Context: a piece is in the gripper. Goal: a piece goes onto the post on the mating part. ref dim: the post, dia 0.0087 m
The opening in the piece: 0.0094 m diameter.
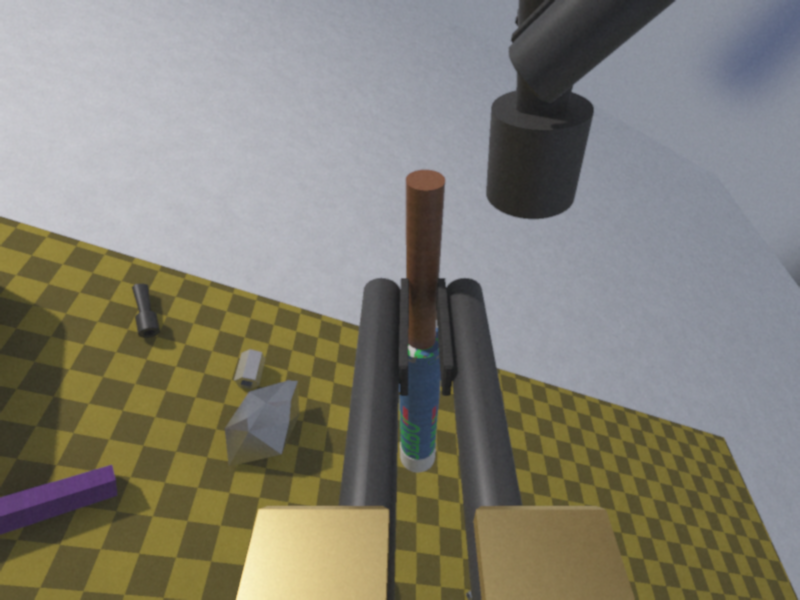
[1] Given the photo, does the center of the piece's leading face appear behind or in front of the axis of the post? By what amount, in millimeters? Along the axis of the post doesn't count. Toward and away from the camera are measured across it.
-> 3.6 mm in front

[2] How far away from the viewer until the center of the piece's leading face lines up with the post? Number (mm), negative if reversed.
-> 3.6

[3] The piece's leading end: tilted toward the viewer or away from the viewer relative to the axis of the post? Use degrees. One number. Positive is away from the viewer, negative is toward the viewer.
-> 1

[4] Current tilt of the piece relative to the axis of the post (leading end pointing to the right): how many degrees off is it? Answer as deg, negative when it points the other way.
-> 4

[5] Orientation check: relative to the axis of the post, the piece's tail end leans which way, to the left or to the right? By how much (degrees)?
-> 4° left

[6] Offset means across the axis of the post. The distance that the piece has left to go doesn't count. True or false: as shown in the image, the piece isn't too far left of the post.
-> True

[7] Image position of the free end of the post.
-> (425, 179)

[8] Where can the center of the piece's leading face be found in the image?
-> (529, 194)

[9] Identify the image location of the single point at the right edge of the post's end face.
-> (445, 181)

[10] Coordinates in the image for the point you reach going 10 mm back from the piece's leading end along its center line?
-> (535, 149)

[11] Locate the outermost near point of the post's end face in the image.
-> (422, 190)

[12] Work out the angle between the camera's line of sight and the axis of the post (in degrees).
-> 60

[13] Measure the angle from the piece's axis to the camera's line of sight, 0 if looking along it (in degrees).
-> 57

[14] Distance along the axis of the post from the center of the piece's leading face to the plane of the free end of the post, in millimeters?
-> 0.7 mm

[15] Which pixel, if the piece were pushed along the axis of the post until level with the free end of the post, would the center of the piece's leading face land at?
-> (528, 197)

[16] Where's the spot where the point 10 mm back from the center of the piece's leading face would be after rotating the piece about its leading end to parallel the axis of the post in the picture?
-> (539, 148)
